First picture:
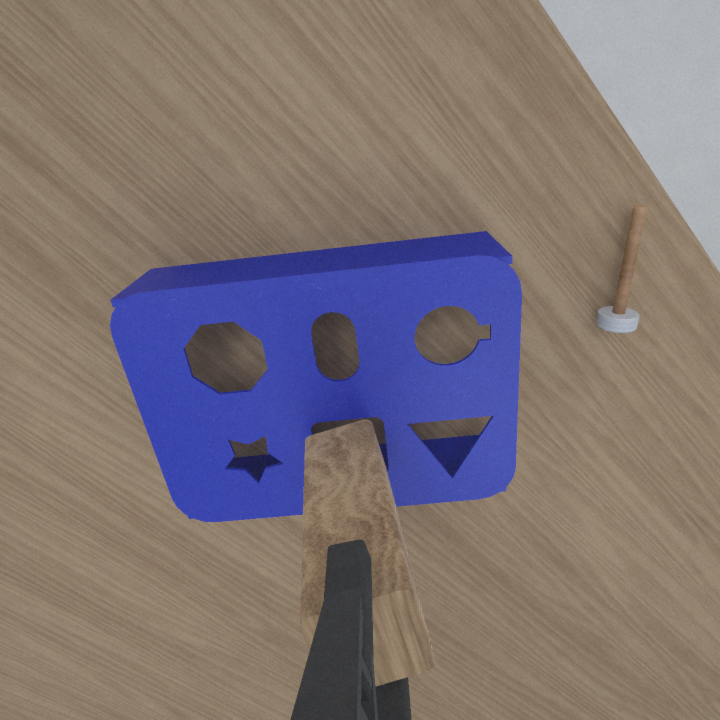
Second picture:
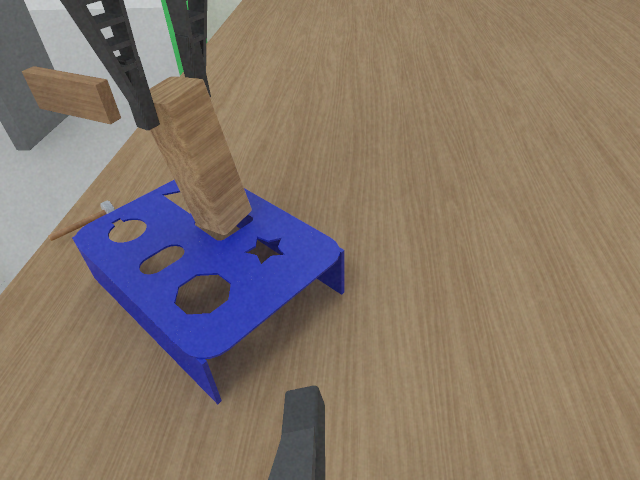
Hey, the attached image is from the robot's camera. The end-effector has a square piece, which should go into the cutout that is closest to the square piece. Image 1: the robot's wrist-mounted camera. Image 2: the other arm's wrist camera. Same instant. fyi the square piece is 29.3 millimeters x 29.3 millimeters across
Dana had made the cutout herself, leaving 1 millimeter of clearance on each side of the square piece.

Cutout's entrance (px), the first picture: (350, 449)
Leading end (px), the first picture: (346, 456)
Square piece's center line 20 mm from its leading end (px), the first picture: (349, 483)
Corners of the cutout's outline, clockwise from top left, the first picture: (309, 423), (383, 416), (389, 474), (320, 480)
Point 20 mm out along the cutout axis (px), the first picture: (349, 480)
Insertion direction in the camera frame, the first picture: [0.00, -0.45, 0.89]
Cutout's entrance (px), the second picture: (223, 220)
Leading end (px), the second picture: (224, 216)
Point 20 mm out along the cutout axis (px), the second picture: (218, 197)
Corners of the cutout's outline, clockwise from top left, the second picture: (191, 222), (227, 201), (255, 219), (219, 242)
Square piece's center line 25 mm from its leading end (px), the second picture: (211, 187)
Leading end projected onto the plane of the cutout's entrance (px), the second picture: (225, 221)
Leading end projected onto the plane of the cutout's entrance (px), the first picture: (346, 450)

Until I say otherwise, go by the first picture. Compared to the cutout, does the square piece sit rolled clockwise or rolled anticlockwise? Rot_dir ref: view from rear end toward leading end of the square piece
Anticlockwise

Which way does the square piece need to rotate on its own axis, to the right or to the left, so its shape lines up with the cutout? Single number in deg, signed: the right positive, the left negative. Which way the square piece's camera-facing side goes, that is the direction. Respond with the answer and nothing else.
9.3

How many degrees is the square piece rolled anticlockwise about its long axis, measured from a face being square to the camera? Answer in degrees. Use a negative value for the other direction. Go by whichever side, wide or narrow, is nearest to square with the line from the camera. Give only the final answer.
10.4

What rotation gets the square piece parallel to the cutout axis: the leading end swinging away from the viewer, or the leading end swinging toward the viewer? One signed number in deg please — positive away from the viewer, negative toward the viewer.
-7.0

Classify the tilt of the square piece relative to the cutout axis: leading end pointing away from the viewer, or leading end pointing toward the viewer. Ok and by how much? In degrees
7.0° away

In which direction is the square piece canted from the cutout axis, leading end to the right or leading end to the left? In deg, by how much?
4.8° left
